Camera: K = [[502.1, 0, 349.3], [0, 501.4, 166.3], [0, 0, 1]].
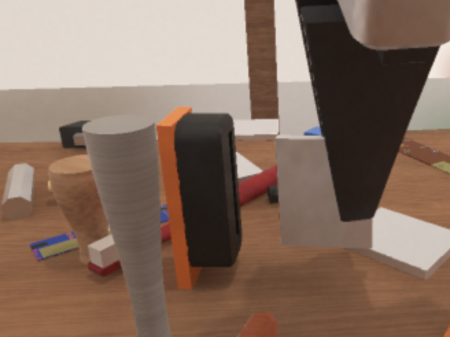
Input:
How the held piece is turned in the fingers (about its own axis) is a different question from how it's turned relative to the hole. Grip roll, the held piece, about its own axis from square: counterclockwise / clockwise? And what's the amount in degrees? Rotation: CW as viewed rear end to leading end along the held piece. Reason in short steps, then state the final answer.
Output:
Across its leading end, its midline runs from (276, 136) to (282, 243)
Square in the fingers, that would run from (270, 150) to (286, 227)
So it's rolled about 26° clockwise
Final answer: Clockwise, 26 degrees
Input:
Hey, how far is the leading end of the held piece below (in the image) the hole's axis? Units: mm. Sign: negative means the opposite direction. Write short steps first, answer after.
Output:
Leading end at (279, 191), hole at (234, 186)
Gap along the axis ≈ 20.2 mm
Pushed straight in, it lands at (234, 191)
Its miss has a component of 4.7 px down in the image
Scale that way ≈ 2.2 px/mm
Offset = 4.7 / 2.2 = 2.1 mm
Final answer: 2.1
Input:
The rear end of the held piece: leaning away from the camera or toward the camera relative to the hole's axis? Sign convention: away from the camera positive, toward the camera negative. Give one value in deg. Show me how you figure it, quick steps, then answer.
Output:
If it were straight, the held piece would be seen about 83° from end-on
It's seen about 78° from end-on
Its rear end leans 83 - 78 = 5° toward the camera, so its leading end points away from the camera
Final answer: -5
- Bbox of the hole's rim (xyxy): [228, 129, 239, 240]
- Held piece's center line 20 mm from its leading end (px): (322, 192)
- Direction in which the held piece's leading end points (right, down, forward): [-1.00, -0.02, 0.07]
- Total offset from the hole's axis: 2.6 mm
